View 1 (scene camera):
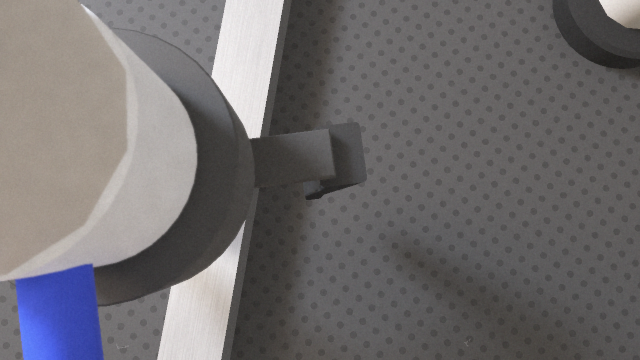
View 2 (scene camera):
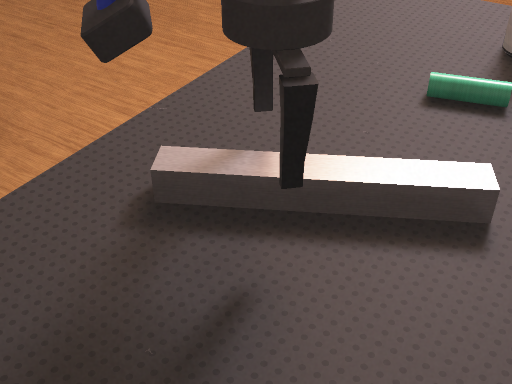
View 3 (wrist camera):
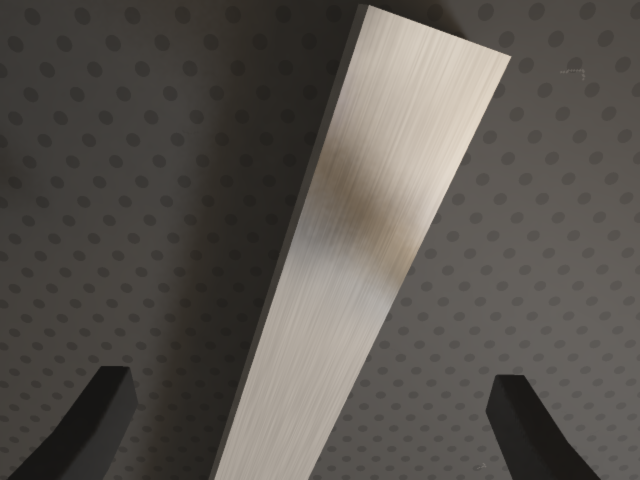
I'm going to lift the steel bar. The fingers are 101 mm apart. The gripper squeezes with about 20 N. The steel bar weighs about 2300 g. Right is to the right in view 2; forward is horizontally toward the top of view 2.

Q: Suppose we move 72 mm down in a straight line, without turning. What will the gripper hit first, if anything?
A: The table
